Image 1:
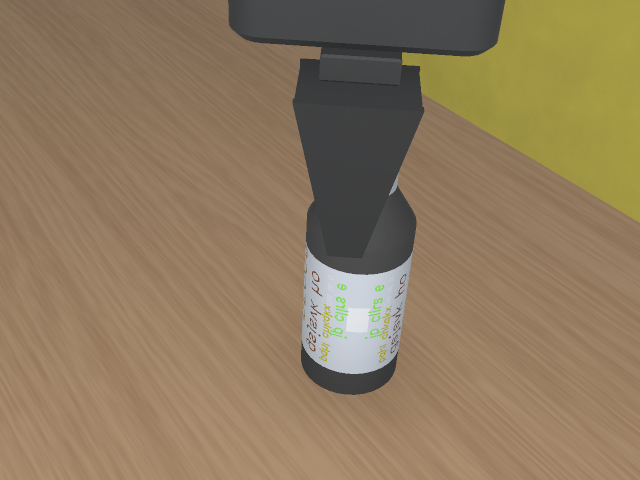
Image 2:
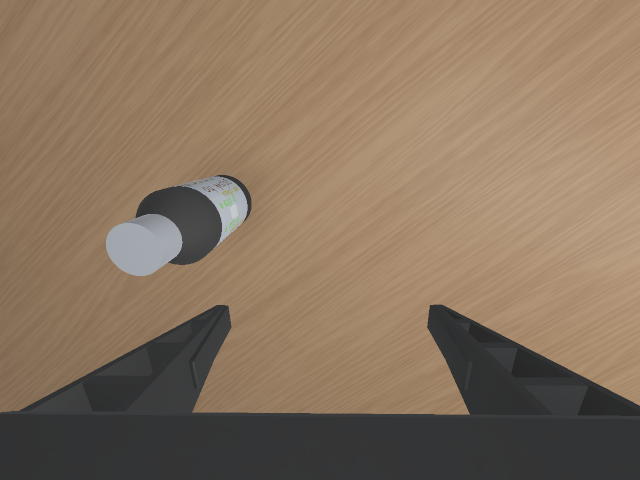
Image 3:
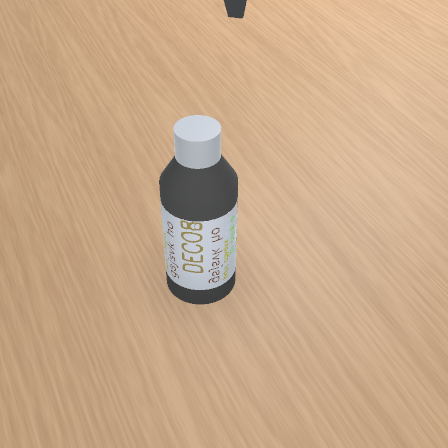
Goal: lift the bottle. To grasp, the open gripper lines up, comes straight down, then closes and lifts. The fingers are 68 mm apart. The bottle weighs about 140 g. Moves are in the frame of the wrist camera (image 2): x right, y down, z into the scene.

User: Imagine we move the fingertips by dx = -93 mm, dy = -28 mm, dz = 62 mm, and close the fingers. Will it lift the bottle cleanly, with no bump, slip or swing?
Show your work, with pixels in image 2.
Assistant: Open fingertips: (102, 238) and (220, 236)
Their height above the table: 107 mm
Way in: clear.
The fingers overlap it by 22 mm from their tips.
Width at the pads: 27 mm
Once gripped, the pads press on it head-on.
Weight: about 140 g
Center of mass: (199, 215), 1 mm horizontally from the middle of where it's gripped
The pads can hold that.
Answer: Yes.
